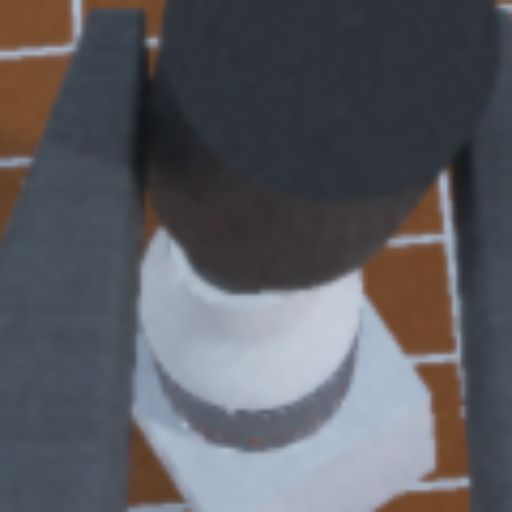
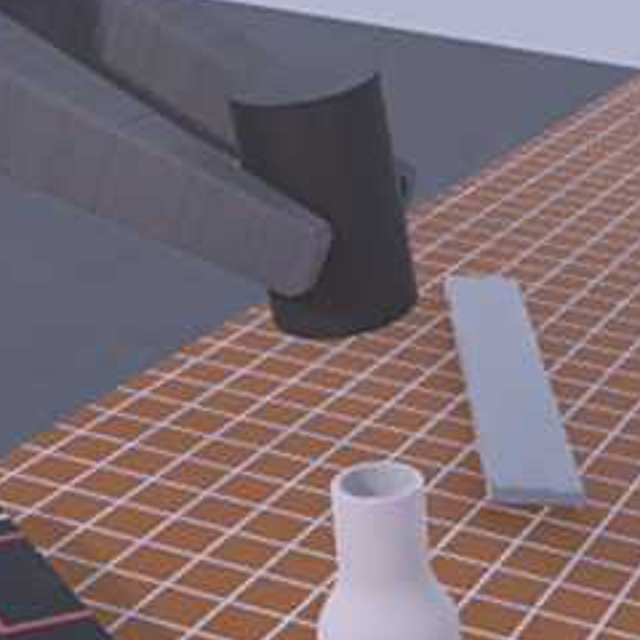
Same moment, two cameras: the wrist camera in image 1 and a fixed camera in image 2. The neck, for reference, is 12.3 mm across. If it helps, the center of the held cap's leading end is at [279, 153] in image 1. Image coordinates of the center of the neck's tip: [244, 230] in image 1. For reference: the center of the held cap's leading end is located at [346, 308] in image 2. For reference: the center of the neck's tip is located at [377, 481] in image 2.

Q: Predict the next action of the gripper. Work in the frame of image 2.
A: Swing the held cap's back end 6° to the right and 3° further from the camera, pivoting on its leading end. Move the held cap 2.2 mm to the right and 2.1 mm further from the camera. Then push it straight on.
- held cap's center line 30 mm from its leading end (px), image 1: [331, 37]
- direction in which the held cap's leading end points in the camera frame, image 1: [-0.10, 0.31, 0.94]
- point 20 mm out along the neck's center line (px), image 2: [366, 340]
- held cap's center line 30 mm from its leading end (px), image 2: [303, 82]
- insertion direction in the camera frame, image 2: [0.05, 0.93, 0.37]
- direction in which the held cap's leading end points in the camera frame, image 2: [0.14, 0.89, 0.43]
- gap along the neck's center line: 25.5 mm
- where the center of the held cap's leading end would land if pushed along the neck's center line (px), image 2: [360, 489]
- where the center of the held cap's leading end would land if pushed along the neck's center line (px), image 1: [282, 241]
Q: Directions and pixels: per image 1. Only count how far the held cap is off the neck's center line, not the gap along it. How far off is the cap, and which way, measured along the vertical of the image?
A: 0.9 mm toward the bottom
